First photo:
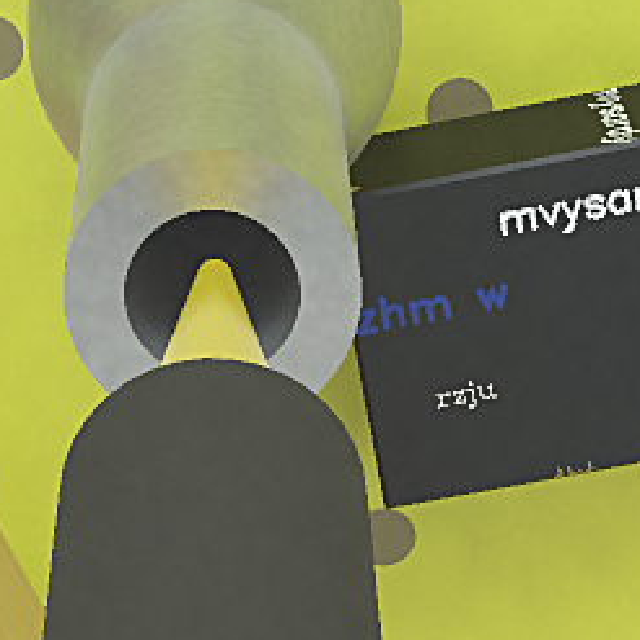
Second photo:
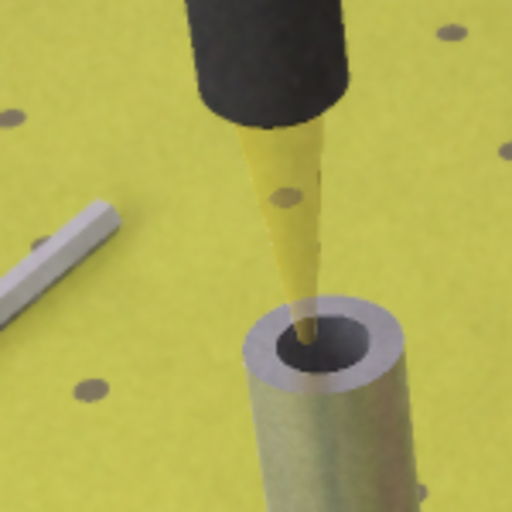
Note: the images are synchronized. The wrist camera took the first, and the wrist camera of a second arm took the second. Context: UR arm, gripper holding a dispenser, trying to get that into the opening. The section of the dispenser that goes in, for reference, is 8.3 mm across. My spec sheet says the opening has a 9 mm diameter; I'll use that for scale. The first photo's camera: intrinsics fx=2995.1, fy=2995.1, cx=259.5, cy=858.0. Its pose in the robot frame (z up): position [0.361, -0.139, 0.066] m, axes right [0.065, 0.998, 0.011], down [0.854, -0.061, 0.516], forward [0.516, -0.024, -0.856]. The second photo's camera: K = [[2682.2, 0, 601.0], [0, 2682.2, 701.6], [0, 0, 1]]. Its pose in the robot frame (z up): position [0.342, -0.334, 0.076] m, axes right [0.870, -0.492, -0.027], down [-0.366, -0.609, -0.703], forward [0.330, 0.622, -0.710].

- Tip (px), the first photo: (214, 274)
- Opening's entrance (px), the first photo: (212, 295)
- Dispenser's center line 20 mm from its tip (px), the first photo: (213, 432)
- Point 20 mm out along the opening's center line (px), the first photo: (211, 453)
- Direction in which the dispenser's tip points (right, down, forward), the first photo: [-0.01, -0.52, 0.86]
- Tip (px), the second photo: (307, 338)
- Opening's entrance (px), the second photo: (323, 343)
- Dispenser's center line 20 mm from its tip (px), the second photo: (284, 157)
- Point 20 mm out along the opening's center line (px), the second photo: (300, 164)
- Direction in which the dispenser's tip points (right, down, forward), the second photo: [0.03, 0.70, 0.71]
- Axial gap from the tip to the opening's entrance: 1.0 mm
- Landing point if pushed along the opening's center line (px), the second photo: (308, 347)
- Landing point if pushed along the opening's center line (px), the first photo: (214, 267)

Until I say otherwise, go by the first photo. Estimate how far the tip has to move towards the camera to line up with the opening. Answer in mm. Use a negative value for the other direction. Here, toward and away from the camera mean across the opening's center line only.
-1.4

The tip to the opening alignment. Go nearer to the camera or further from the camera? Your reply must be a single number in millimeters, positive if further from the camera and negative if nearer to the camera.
1.4
